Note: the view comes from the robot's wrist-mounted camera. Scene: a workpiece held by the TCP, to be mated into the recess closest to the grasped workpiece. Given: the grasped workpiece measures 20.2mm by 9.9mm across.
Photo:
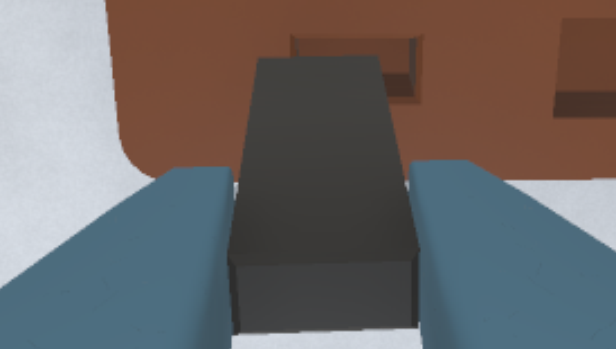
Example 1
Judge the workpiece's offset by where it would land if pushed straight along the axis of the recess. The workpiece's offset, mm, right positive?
-6.6 mm

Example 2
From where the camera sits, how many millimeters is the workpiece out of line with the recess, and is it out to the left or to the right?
6.6 mm, to the left
